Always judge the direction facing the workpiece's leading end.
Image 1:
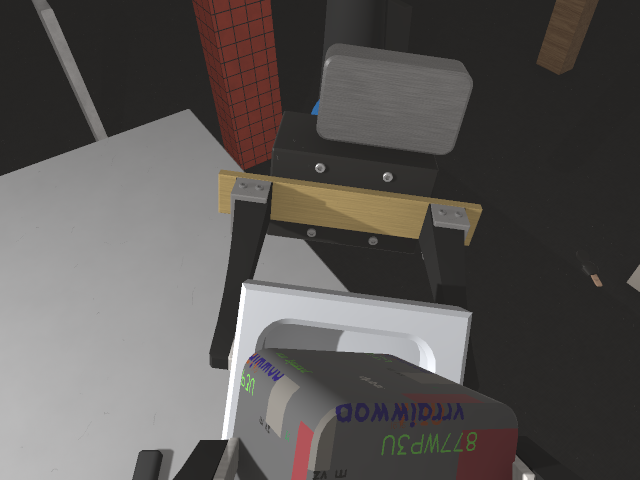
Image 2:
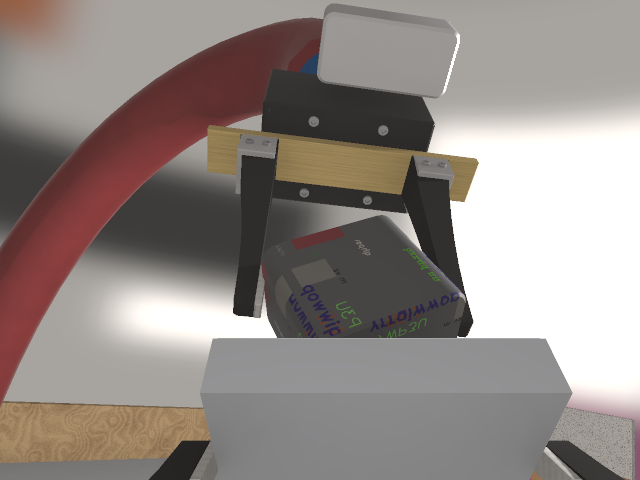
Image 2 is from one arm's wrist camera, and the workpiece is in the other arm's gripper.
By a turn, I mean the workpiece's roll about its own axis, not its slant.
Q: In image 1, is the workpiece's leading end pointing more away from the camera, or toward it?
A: Away
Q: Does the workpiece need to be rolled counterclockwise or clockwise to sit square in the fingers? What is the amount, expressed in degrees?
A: Clockwise, 9°
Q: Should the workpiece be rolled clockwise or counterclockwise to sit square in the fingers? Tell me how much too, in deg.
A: Clockwise, 9°
